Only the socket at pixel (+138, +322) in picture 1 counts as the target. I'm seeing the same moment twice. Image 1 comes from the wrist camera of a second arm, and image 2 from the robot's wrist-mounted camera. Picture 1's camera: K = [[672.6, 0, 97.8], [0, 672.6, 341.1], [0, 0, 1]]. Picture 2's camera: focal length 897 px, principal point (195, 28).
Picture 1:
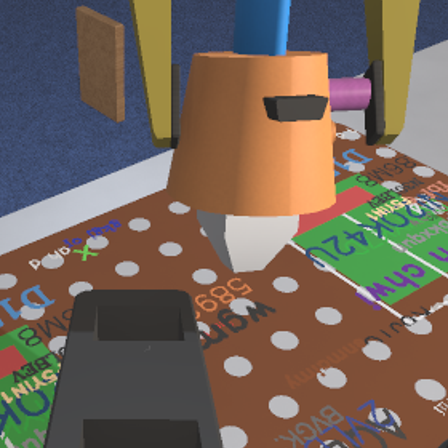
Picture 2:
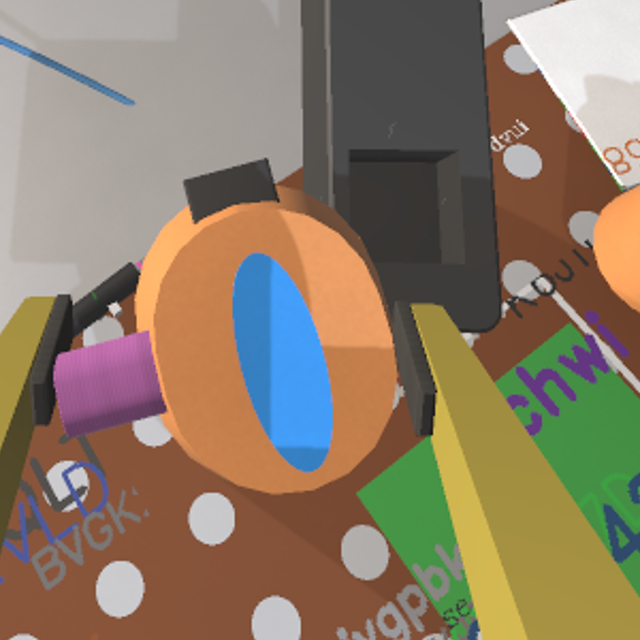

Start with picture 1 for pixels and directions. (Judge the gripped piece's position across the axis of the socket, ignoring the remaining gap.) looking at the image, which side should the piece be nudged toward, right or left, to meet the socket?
left

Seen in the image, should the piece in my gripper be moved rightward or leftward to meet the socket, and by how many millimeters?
Leftward, 25 mm

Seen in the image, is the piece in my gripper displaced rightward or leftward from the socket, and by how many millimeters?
Rightward, 25 mm

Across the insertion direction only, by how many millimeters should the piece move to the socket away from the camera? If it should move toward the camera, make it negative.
-23 mm

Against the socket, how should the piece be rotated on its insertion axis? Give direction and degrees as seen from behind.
Clockwise 16°

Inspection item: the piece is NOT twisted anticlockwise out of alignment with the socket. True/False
False

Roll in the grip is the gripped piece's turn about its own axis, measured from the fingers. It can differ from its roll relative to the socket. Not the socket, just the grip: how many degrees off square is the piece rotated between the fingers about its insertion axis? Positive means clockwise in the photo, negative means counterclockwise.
-16°
